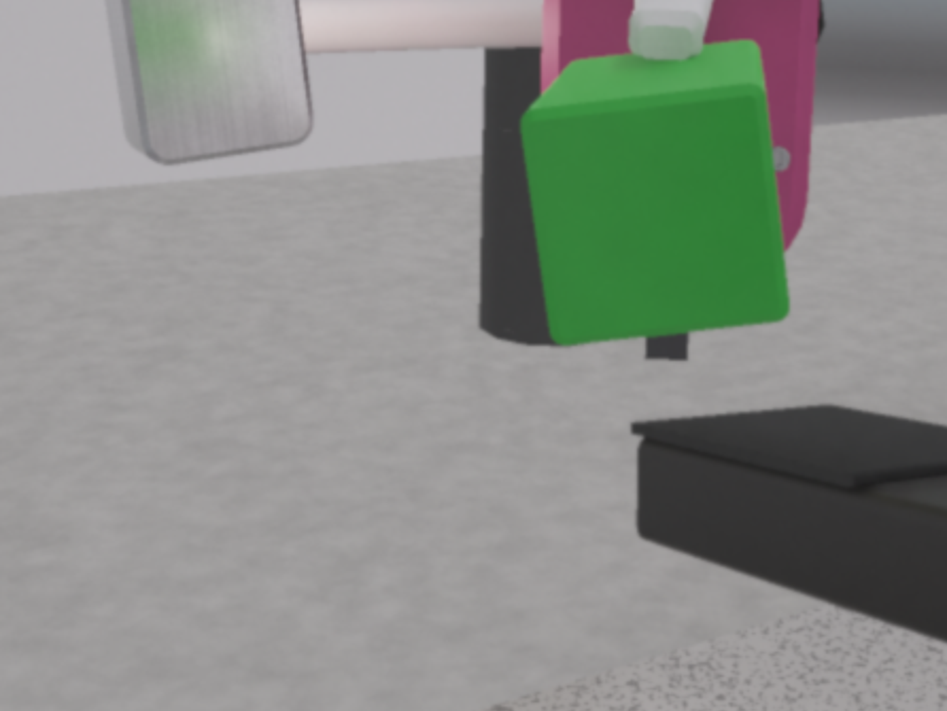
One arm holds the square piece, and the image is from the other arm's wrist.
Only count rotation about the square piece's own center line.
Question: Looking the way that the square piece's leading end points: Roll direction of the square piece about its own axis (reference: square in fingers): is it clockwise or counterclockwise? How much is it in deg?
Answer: clockwise, 9.3 deg

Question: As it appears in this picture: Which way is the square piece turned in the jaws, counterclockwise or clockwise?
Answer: counterclockwise
